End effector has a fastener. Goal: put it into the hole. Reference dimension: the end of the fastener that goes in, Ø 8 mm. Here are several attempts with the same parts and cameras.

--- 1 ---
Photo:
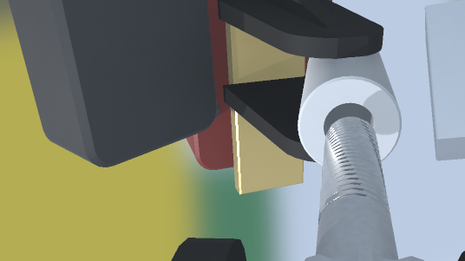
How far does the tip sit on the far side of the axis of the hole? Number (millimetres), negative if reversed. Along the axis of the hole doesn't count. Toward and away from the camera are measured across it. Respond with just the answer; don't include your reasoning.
-0.2

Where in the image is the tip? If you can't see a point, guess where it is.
(350, 139)

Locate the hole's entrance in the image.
(349, 127)

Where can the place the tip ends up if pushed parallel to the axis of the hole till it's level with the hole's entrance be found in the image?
(349, 126)

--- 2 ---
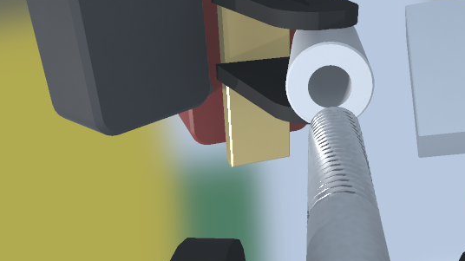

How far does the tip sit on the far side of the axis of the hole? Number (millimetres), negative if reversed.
0.0

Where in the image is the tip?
(334, 129)

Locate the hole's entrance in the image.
(329, 87)

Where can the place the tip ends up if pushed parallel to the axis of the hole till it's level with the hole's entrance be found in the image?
(329, 87)

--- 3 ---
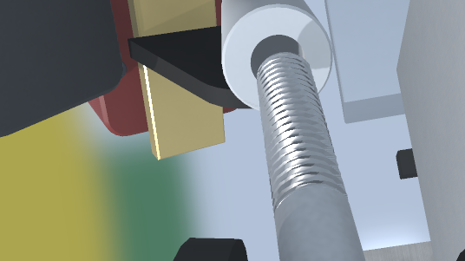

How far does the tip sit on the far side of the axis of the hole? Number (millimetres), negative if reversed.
-0.1

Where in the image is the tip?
(283, 76)

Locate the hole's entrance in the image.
(278, 62)

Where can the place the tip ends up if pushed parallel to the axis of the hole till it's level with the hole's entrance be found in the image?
(279, 61)

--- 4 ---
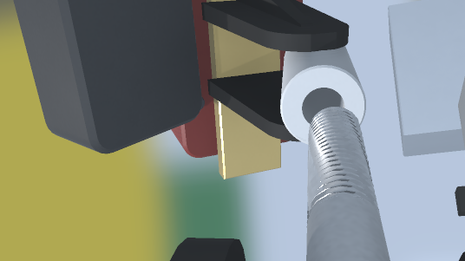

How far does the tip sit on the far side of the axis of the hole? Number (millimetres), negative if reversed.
-4.5

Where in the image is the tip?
(334, 129)

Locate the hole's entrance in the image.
(323, 108)

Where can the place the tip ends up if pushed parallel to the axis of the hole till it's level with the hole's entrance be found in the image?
(325, 85)

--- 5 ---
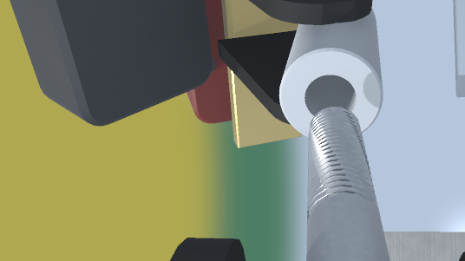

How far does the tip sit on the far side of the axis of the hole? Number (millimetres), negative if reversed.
1.3

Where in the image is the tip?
(334, 129)

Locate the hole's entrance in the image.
(330, 98)

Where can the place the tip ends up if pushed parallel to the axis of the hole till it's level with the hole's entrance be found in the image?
(336, 106)

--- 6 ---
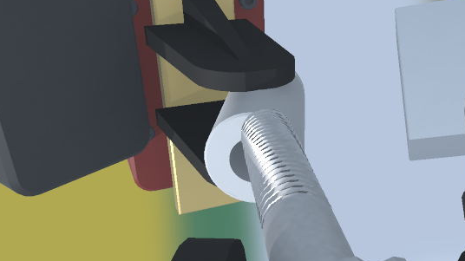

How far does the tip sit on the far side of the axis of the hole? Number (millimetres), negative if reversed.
-8.0

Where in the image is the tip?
(266, 132)

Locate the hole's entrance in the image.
(254, 160)

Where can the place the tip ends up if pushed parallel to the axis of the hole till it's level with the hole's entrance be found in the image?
(268, 118)

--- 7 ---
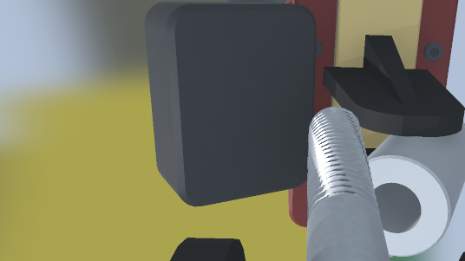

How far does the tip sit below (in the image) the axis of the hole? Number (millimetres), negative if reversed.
-12.0

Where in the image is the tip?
(334, 129)

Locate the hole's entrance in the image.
(393, 208)

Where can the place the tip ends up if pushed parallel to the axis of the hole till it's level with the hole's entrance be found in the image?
(337, 127)
